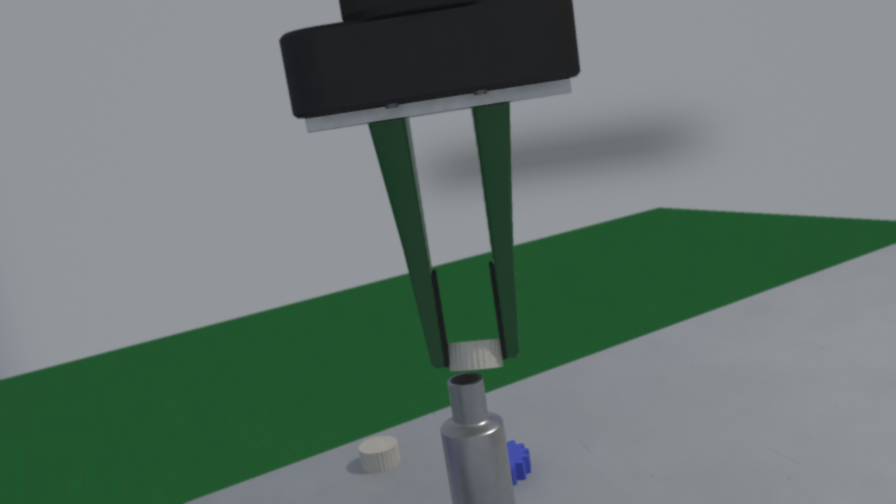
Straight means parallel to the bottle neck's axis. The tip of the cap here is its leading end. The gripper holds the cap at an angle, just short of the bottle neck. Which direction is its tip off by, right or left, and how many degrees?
Left, 3 degrees

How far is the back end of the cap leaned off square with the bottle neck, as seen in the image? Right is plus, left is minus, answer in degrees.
3°

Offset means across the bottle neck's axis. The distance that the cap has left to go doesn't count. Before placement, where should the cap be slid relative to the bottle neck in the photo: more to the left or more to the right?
It should be slid more to the left.

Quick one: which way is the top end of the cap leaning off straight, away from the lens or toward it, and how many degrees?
Away from the lens, 18°

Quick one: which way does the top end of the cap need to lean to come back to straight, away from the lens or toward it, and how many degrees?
Toward the lens, 18°
